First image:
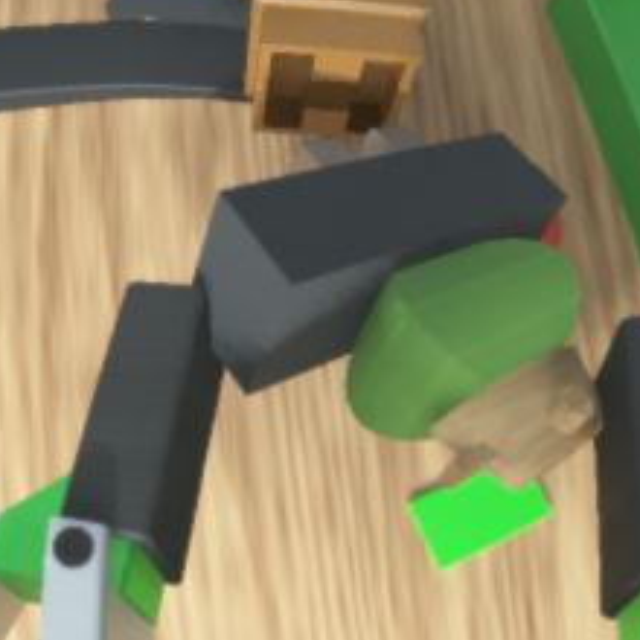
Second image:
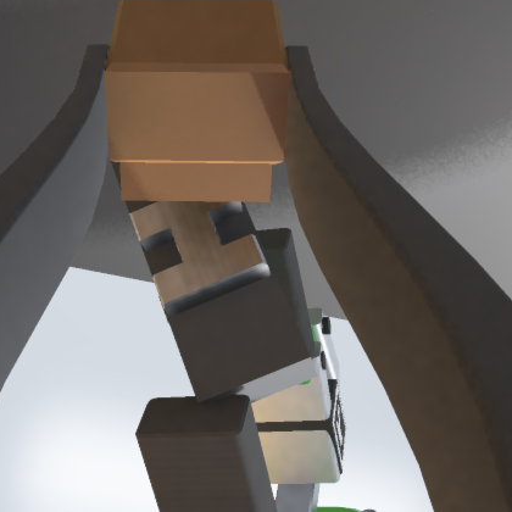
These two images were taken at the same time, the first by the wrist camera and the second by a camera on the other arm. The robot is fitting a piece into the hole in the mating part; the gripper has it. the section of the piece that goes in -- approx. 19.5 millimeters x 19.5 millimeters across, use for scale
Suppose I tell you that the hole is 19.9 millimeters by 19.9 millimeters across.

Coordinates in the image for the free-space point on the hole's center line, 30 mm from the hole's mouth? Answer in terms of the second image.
[194, 300]

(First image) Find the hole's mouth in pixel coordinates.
[330, 96]

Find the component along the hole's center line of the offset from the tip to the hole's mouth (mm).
15.3

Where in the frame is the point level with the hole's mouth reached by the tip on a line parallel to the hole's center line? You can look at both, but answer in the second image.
[196, 162]

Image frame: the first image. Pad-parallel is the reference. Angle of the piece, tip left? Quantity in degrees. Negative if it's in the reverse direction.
41

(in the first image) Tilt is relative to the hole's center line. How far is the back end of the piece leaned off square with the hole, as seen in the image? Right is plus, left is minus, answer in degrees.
34°

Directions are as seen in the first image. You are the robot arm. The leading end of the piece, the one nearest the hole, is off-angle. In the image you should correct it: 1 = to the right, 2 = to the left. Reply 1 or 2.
1

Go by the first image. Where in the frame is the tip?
[330, 181]

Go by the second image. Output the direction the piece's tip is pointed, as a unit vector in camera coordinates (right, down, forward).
[-0.22, -0.40, -0.89]

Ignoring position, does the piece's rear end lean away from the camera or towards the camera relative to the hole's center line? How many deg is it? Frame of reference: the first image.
8° towards

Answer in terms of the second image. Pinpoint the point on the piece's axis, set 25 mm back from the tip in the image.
[219, 279]

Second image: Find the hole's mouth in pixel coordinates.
[195, 162]

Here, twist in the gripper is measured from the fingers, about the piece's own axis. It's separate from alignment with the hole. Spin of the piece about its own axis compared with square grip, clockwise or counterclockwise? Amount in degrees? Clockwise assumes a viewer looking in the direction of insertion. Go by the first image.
26° clockwise

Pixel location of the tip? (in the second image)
[195, 236]

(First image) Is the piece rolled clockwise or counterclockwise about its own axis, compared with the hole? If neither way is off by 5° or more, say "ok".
Clockwise

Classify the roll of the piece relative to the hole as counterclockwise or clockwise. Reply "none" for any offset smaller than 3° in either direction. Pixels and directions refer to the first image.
Clockwise

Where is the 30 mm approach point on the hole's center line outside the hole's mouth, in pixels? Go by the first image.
[332, 274]

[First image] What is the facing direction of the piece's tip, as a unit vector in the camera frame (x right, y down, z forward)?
[-0.59, -0.71, 0.38]

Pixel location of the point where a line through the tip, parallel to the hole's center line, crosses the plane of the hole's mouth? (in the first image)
[330, 95]
